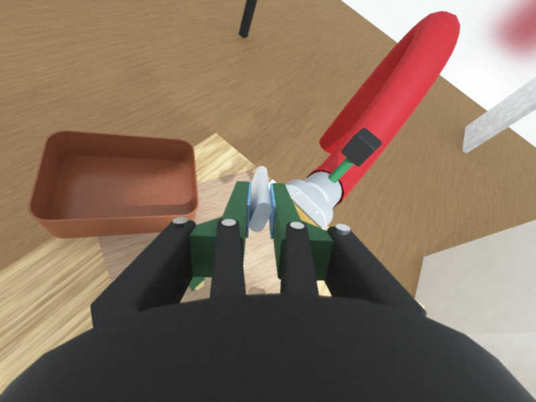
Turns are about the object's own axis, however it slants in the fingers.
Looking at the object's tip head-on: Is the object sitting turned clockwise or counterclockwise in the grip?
counterclockwise
